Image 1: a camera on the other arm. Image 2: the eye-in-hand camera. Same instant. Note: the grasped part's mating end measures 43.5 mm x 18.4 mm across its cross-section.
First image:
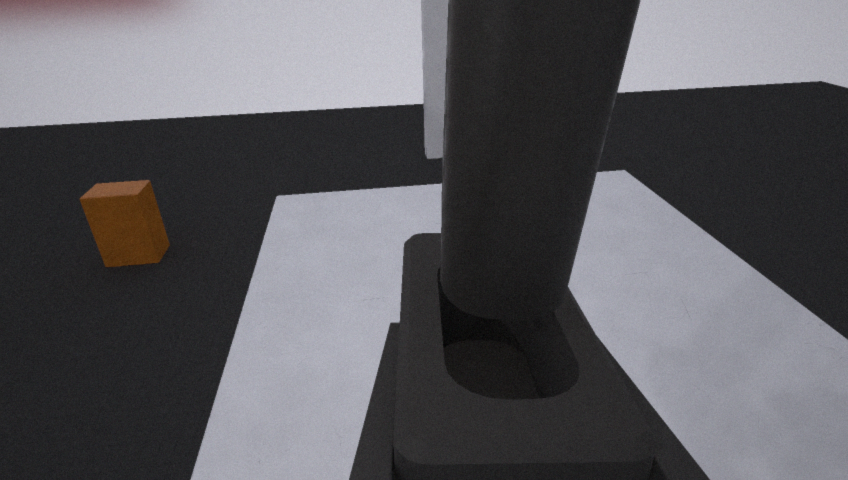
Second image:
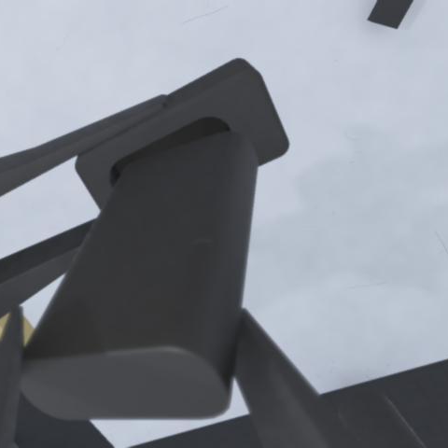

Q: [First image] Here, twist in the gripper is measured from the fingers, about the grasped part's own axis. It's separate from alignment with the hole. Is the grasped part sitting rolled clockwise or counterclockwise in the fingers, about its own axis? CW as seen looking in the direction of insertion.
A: Counterclockwise
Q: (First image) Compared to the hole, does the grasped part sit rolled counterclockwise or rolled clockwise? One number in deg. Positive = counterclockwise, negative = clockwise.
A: -3
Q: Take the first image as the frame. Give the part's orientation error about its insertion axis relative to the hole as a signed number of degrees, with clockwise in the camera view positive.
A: 3°
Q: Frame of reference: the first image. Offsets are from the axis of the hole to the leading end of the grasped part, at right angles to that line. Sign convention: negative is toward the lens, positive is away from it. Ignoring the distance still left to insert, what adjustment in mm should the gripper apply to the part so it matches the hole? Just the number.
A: -4
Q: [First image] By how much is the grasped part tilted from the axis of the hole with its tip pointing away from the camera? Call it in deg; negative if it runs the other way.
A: 15
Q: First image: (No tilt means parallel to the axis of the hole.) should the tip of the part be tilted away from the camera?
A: no
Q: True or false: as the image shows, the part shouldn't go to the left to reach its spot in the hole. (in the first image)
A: True
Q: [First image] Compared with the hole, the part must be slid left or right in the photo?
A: Right
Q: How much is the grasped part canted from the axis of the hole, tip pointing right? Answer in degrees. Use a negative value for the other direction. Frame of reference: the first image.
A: -3
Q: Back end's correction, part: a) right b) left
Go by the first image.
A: b
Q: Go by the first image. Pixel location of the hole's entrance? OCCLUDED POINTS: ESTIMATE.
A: (496, 311)
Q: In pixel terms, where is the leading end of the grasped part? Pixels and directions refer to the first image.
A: (495, 225)
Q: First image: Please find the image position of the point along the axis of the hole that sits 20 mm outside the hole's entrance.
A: (503, 201)
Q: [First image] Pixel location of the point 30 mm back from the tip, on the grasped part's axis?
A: (516, 45)
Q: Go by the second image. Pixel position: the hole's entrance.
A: (170, 163)
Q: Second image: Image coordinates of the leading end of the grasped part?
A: (185, 172)
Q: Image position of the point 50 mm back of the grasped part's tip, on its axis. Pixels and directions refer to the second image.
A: (150, 274)
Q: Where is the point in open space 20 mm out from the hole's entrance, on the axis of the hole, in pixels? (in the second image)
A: (174, 186)
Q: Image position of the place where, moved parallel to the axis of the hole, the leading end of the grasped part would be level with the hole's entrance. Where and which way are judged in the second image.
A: (182, 156)
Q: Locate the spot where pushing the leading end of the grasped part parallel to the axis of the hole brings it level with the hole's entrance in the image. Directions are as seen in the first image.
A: (491, 297)
